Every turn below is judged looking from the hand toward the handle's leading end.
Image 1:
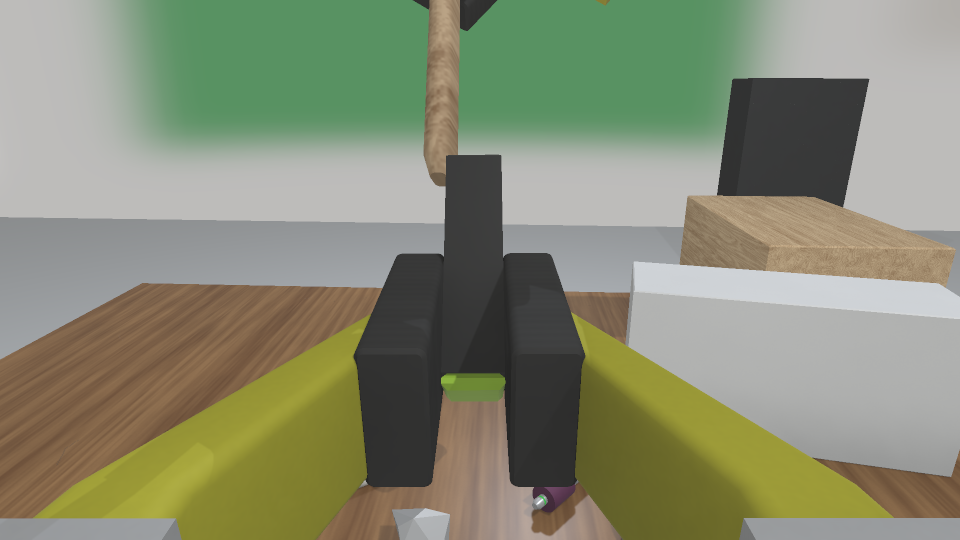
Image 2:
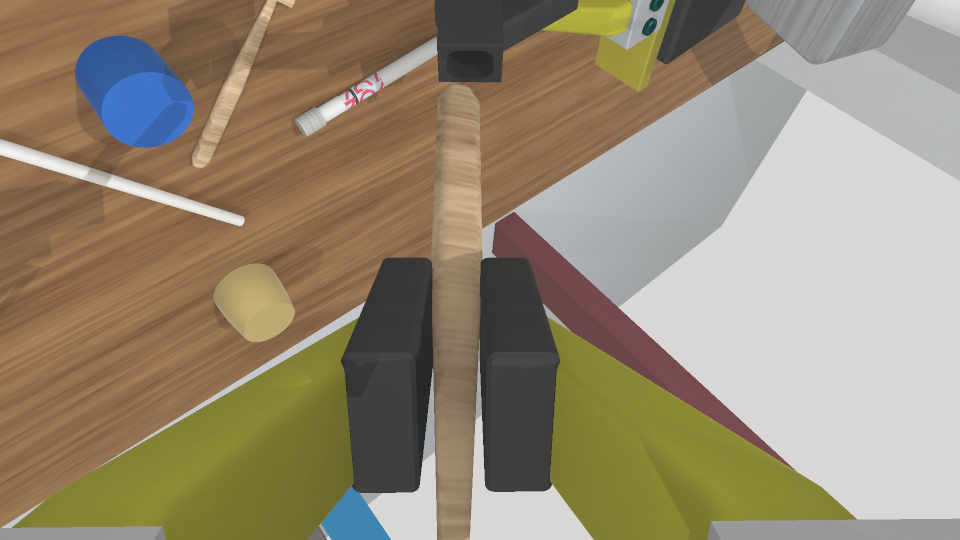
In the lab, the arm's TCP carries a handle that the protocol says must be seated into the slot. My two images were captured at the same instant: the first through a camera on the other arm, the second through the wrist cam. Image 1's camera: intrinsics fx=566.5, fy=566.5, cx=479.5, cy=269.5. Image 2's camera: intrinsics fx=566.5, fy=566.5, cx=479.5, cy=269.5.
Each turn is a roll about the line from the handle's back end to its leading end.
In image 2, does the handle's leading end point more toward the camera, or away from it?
Away
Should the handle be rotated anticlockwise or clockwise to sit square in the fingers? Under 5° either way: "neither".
Anticlockwise
